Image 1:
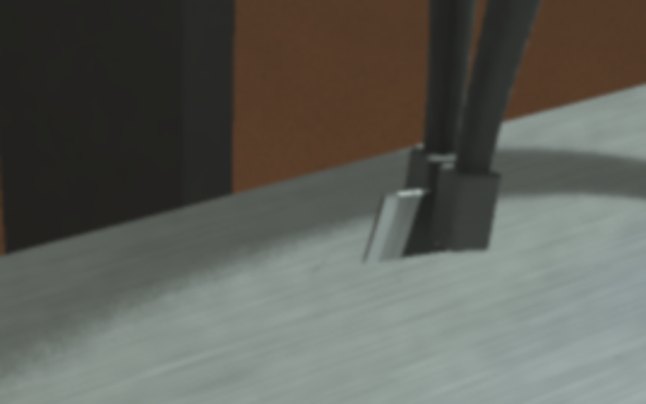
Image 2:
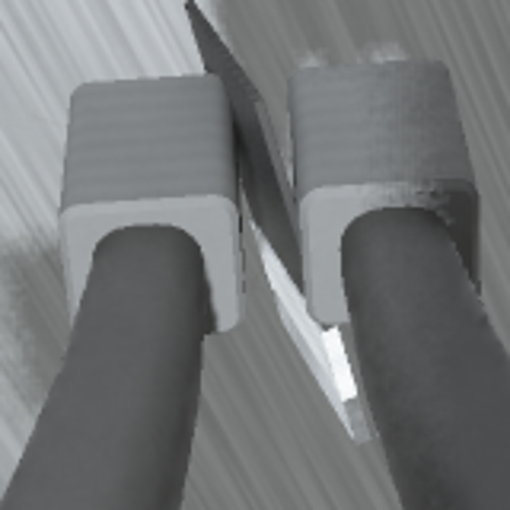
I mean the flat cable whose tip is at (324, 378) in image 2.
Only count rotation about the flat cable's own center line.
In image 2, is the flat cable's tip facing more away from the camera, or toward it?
away
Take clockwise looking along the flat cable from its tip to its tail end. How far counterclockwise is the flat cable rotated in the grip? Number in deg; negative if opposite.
-16
